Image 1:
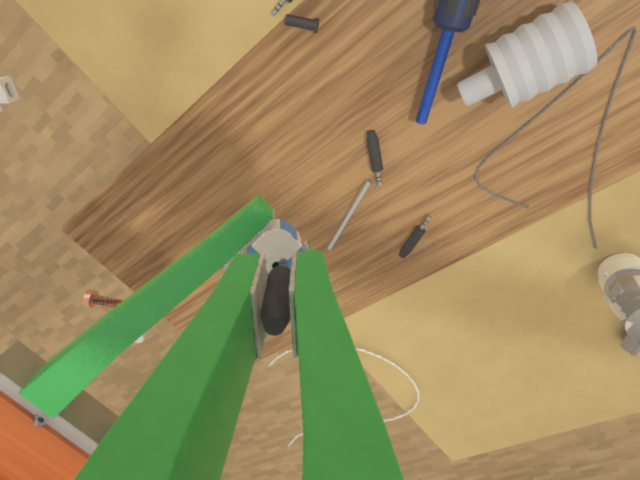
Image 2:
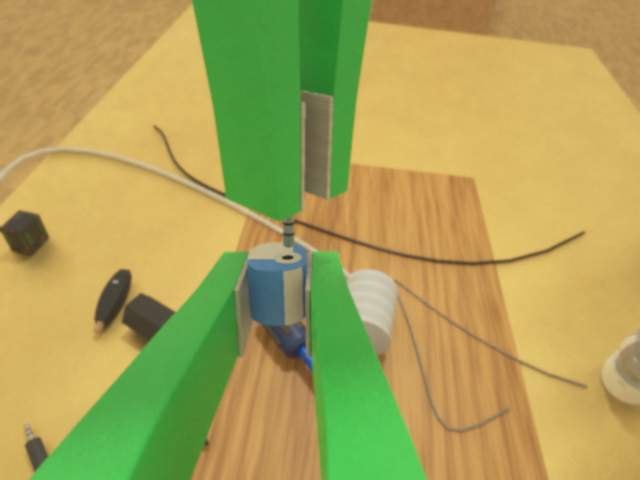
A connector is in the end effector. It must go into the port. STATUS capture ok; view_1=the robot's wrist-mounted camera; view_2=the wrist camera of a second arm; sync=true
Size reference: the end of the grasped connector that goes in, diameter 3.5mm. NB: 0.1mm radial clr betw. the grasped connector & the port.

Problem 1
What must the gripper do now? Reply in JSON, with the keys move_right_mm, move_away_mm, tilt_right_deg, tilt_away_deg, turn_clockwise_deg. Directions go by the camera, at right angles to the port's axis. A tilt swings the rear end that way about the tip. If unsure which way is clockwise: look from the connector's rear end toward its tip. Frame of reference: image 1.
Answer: {"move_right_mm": -2.6, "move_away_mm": 2.3, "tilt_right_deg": 4, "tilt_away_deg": -6, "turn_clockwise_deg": 0}

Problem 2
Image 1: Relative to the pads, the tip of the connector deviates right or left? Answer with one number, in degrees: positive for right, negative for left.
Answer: 0
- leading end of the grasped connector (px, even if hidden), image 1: (283, 262)
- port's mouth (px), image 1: (276, 266)
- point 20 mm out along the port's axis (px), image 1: (276, 284)
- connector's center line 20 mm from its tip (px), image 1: (280, 285)
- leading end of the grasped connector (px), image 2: (288, 245)
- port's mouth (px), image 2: (287, 257)
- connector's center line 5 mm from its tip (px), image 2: (288, 231)
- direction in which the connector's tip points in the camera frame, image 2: [-0.03, 0.88, 0.48]
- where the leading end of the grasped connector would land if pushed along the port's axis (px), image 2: (288, 253)
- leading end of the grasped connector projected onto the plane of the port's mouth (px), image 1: (283, 260)

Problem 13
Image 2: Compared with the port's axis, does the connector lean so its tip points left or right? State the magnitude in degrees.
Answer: left, 1°

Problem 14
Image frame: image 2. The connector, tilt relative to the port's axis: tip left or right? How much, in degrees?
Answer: left, 1°
